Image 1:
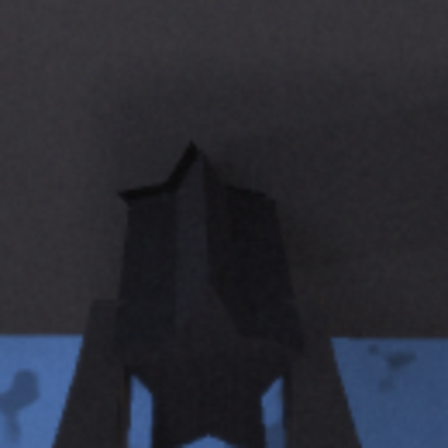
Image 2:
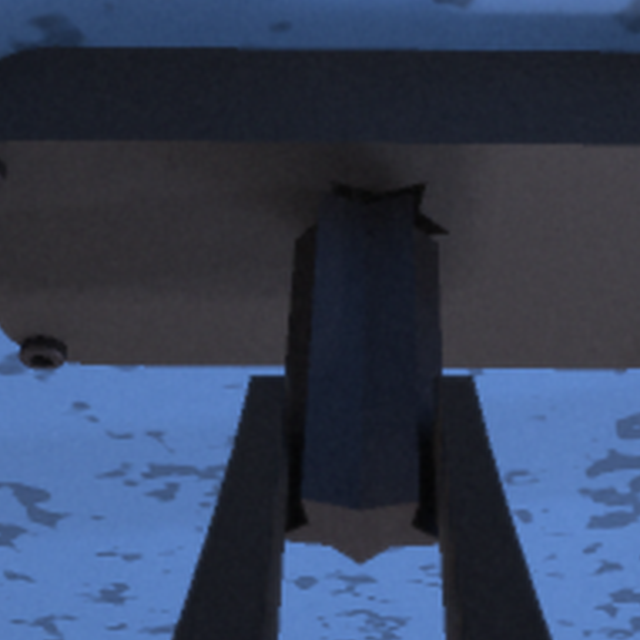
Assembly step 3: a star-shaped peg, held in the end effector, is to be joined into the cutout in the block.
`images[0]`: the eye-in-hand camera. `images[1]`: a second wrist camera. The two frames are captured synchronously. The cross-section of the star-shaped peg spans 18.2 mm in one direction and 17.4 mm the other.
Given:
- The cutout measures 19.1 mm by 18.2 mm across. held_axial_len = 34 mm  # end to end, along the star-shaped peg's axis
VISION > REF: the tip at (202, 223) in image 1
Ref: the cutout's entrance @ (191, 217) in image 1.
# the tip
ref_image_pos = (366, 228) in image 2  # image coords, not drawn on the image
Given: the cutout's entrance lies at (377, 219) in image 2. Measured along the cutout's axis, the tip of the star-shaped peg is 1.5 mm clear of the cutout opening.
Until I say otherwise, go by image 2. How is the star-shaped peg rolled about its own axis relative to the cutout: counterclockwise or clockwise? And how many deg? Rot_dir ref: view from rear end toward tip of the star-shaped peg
1° counterclockwise
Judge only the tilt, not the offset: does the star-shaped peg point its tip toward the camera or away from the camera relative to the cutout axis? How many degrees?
0°
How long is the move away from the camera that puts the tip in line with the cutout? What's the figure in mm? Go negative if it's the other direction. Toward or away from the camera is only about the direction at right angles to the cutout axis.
0.2
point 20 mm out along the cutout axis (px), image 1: (189, 296)
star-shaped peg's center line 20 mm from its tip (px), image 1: (205, 304)
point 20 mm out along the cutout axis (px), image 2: (378, 376)
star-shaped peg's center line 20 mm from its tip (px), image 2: (363, 388)
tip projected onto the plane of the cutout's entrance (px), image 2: (366, 218)
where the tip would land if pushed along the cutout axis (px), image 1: (202, 218)
